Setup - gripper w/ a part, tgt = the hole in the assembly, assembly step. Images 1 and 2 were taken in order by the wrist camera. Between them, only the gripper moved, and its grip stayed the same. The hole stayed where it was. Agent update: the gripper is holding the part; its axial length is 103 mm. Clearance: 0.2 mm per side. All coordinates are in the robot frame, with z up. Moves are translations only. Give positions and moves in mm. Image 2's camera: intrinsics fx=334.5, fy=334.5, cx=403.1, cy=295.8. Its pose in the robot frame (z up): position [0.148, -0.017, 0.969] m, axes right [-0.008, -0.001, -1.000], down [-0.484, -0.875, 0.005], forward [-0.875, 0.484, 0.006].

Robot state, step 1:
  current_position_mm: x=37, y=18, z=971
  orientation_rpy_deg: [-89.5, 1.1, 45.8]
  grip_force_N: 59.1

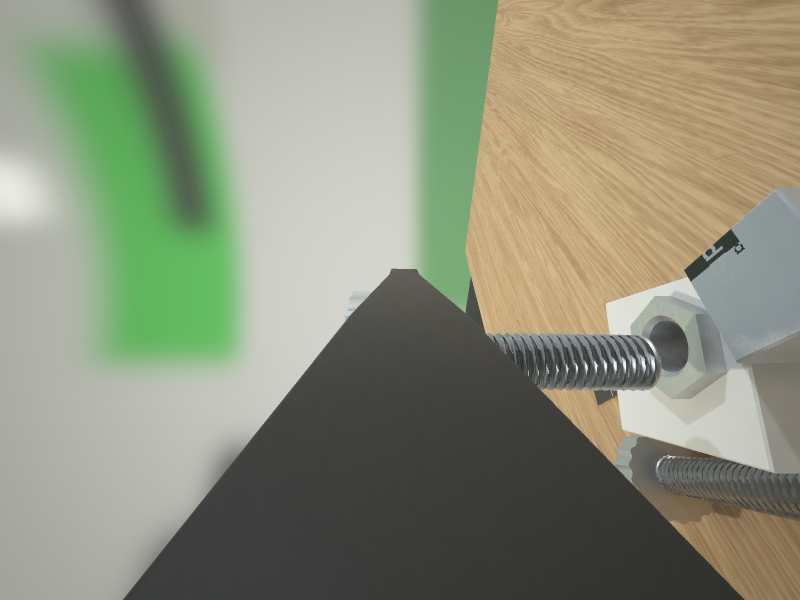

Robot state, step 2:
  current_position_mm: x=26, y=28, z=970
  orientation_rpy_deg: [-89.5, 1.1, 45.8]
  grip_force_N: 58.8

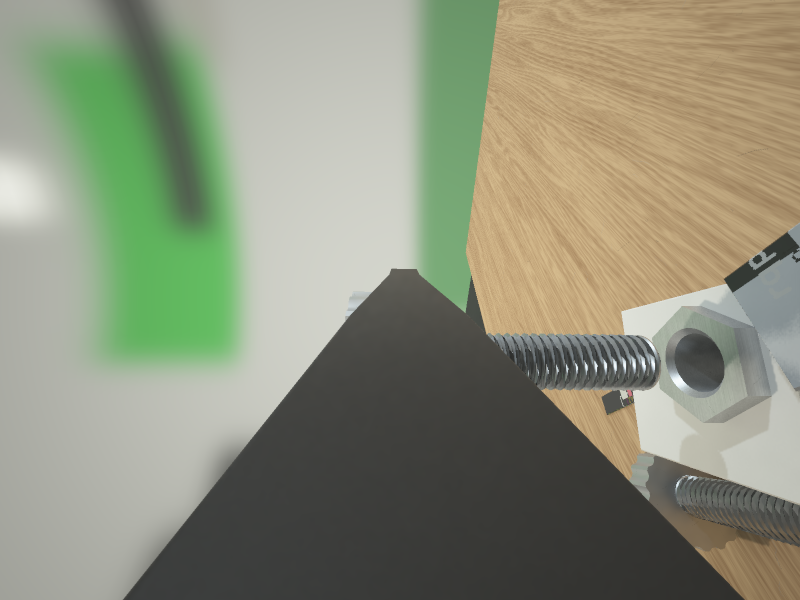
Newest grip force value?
58.8 N
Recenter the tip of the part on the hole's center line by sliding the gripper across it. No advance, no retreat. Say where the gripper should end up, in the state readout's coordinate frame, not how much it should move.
x=26, y=28, z=970
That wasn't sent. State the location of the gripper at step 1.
x=37, y=18, z=971
